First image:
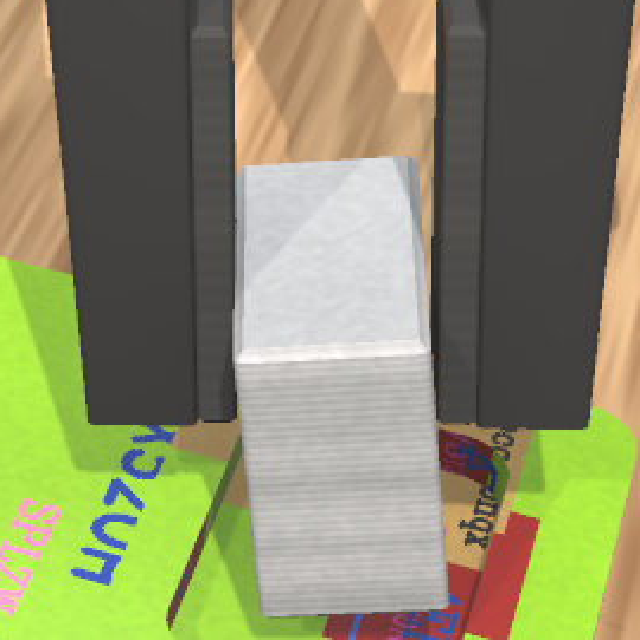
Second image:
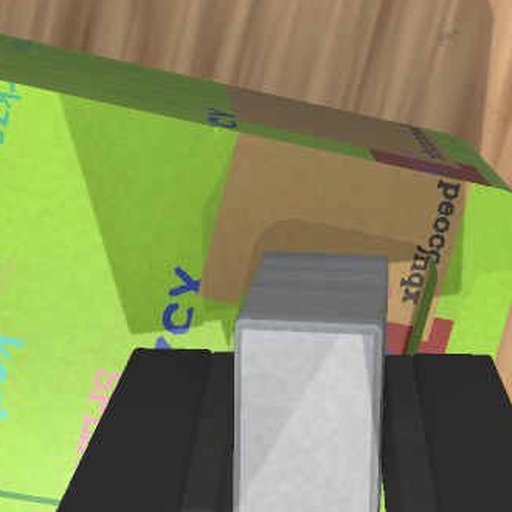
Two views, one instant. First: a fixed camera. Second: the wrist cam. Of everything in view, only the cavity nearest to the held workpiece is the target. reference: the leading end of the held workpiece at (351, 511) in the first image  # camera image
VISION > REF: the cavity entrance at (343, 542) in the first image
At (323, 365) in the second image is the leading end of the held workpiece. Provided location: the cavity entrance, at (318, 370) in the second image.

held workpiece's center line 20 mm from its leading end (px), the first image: (329, 258)
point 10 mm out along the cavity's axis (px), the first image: (364, 424)
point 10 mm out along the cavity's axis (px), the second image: (332, 416)
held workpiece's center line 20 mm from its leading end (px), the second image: (305, 454)
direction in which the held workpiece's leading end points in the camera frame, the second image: [0.07, -0.17, 0.98]
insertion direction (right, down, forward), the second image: [-0.13, -0.21, 0.97]
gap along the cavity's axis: 1.7 mm
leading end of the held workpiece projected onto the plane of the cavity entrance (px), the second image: (321, 358)
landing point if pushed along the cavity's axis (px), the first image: (348, 531)

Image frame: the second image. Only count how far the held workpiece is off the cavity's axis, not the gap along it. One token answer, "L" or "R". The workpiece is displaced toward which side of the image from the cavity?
R

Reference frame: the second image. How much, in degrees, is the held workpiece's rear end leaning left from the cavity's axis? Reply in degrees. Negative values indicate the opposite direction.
10

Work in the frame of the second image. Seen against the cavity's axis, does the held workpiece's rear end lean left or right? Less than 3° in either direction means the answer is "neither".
left

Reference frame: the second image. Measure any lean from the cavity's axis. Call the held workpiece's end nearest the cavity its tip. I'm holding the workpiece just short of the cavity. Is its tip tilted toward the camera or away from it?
Away from the camera.

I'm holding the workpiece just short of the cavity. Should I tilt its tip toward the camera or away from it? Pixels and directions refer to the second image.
Toward the camera.

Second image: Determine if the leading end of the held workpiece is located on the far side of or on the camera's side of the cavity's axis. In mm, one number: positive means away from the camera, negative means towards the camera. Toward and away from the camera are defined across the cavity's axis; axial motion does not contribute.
-1.1

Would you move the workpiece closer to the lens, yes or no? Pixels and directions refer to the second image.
No

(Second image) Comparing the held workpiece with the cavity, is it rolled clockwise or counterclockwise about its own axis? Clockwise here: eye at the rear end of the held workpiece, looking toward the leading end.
counterclockwise

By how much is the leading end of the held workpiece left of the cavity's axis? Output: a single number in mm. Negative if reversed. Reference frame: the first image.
-0.1

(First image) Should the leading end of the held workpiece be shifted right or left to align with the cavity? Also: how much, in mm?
left, 0.1 mm
